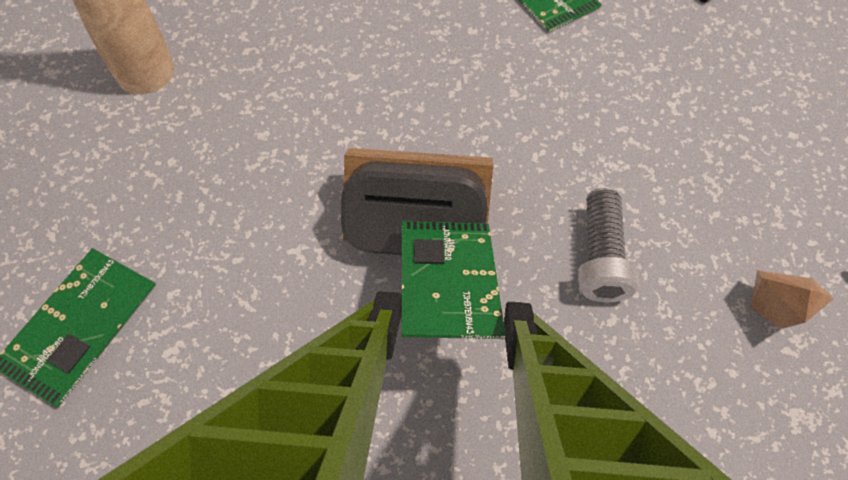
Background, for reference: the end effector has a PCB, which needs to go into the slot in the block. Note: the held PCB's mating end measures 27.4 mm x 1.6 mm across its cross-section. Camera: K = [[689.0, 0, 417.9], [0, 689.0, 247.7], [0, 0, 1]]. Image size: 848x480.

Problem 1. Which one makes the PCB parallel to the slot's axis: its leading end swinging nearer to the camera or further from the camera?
Further
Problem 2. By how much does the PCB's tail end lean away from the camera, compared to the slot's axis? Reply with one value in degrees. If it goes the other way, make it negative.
17
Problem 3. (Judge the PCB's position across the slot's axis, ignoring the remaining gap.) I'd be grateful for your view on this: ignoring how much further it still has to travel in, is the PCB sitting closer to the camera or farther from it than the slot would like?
farther
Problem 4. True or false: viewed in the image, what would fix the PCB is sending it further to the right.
False
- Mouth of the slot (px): (407, 201)
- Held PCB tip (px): (445, 224)
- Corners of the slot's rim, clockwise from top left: (364, 195), (452, 201), (451, 208), (364, 201)
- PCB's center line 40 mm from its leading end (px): (452, 314)
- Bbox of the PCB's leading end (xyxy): [402, 221, 488, 227]
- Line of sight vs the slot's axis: 19 degrees
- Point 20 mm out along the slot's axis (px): (402, 222)
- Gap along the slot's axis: 2.9 mm
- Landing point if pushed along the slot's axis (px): (445, 221)
